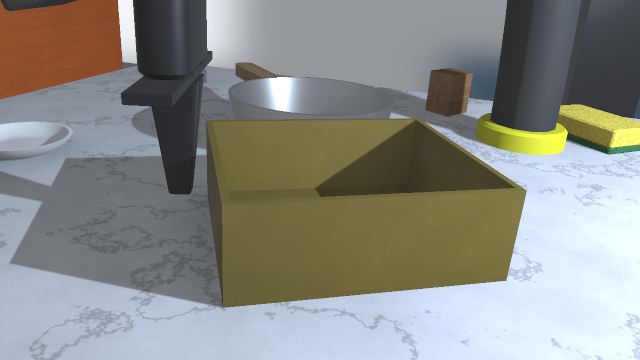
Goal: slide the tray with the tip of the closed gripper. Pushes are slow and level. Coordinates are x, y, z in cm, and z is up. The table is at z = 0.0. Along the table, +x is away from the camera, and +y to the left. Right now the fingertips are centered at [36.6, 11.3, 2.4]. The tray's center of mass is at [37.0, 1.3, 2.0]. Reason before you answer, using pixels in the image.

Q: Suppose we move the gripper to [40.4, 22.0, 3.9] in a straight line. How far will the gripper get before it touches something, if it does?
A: Path of the gripper's tip: [180, 192] to [35, 140]
Height above the table: 2.4 cm to 3.9 cm
Nothing is in the way.
Answer: All the way
